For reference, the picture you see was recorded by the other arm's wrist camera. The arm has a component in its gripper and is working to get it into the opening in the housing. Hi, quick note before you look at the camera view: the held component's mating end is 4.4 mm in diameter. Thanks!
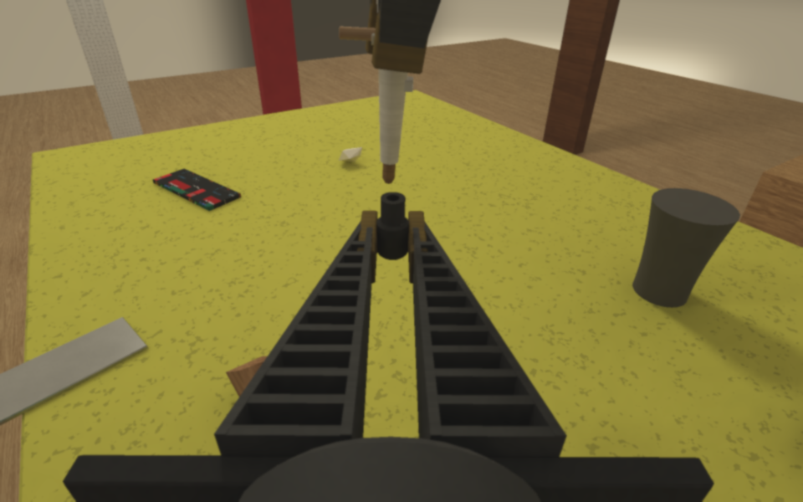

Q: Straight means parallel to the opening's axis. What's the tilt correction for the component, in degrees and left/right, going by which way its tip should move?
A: 2° right
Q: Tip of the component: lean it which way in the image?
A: Right
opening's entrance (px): (393, 197)
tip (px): (388, 182)
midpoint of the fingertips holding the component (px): (391, 61)
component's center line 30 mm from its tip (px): (392, 94)
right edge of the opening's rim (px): (399, 197)
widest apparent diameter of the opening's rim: 13 px
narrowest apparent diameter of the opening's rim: 6 px
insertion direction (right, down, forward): [-0.01, 0.82, 0.58]
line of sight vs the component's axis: 63 degrees
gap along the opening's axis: 6 mm
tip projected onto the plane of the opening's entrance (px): (388, 198)
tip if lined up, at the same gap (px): (393, 181)
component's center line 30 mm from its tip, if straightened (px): (388, 94)
